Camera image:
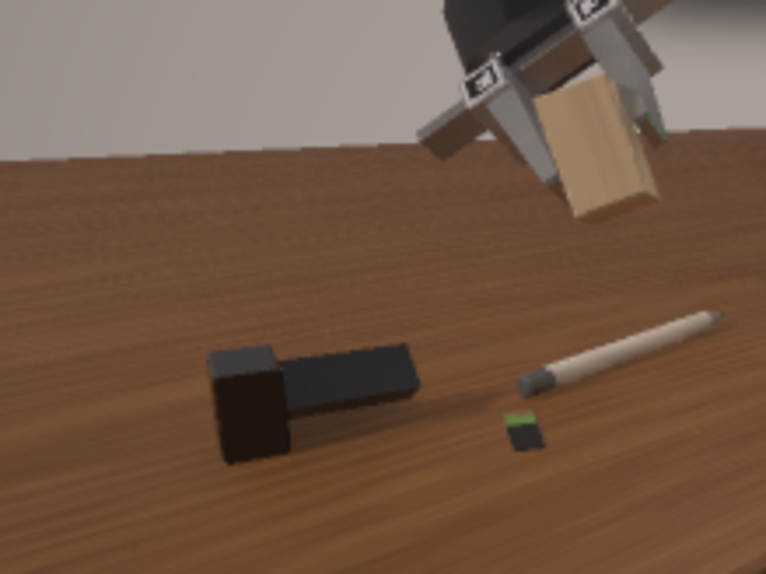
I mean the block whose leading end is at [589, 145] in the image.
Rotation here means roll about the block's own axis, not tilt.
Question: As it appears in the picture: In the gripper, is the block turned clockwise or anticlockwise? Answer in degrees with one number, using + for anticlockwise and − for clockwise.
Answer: -14.2

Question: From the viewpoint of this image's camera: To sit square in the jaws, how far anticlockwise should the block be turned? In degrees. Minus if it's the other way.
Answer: +14.2

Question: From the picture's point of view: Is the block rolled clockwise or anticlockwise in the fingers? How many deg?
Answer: 14.2° clockwise
